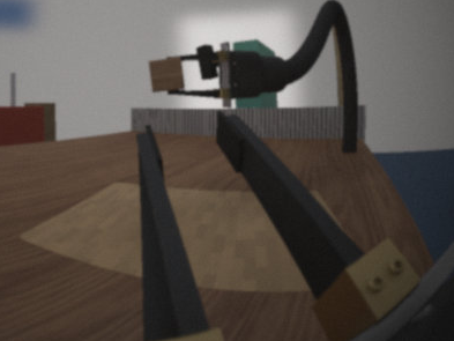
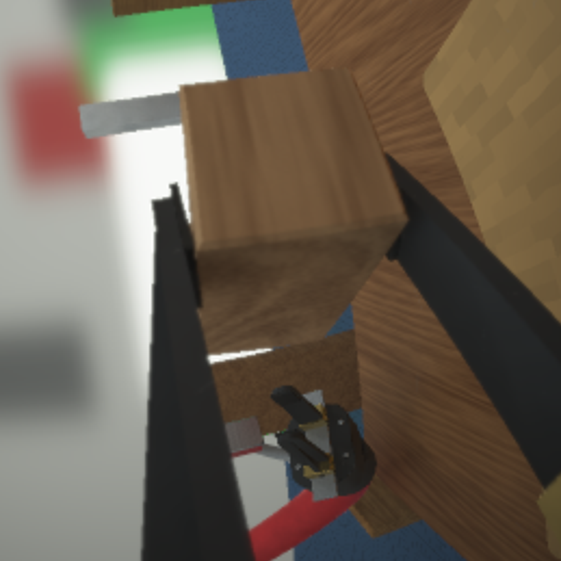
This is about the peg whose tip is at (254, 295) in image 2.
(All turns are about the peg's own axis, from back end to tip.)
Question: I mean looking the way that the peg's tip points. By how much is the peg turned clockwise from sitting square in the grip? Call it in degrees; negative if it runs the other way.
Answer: 6

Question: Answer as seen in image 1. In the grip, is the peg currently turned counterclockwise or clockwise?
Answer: Counterclockwise

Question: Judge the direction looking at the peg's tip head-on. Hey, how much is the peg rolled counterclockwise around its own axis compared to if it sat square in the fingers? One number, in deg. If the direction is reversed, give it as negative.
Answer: 6

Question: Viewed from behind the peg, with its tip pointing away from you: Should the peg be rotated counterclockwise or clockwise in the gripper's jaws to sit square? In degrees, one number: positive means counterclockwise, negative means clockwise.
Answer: 6
